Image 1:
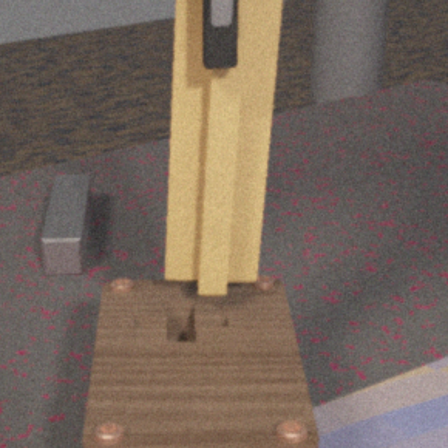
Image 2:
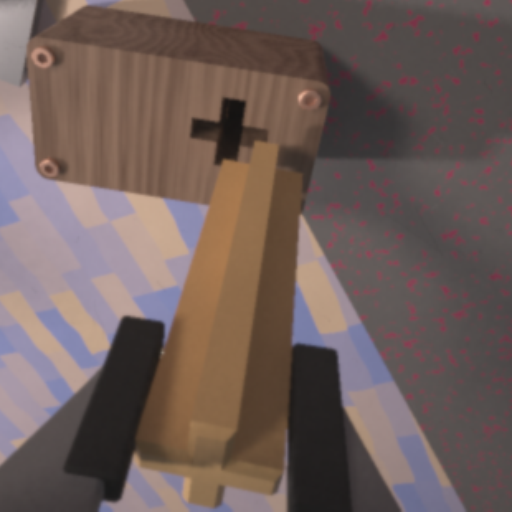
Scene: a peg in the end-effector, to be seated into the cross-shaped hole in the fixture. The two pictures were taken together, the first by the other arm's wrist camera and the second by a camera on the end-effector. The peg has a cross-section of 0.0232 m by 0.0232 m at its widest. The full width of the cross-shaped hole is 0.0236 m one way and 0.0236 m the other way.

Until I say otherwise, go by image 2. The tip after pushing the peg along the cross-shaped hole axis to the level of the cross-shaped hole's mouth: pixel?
(263, 161)
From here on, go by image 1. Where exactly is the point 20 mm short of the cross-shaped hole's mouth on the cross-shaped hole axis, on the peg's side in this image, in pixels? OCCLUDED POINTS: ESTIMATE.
(180, 246)
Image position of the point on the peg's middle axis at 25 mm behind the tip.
(216, 186)
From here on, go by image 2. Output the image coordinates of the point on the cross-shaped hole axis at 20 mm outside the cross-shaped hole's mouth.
(220, 170)
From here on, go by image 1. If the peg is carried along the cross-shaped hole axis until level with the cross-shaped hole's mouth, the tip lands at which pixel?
(209, 301)
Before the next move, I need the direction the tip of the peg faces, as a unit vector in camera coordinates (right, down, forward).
[0.01, 0.84, 0.54]
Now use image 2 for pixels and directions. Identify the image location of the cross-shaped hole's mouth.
(229, 134)
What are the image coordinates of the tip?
(261, 173)
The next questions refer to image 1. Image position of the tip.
(210, 278)
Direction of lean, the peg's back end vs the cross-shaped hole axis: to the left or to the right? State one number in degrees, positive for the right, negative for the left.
+2.9
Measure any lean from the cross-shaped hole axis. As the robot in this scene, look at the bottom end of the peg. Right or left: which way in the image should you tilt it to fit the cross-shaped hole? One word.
right
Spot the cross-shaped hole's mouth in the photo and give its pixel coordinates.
(181, 321)
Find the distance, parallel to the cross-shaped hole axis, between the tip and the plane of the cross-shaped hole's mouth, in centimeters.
0.67 cm
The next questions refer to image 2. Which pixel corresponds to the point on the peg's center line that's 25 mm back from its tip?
(251, 231)
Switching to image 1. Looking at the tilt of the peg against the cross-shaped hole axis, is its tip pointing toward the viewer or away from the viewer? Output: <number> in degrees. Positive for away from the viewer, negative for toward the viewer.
+2.4
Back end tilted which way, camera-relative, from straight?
Toward the camera.
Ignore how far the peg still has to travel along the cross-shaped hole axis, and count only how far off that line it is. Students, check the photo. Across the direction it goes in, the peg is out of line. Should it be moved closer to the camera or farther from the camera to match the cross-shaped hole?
Closer
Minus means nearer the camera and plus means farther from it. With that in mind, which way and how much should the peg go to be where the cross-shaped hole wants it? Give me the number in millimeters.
-11.5 mm
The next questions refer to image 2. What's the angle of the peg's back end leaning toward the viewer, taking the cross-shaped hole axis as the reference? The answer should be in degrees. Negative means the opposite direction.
-2.9
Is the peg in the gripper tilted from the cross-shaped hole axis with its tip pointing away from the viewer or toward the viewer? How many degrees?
2.9 degrees toward
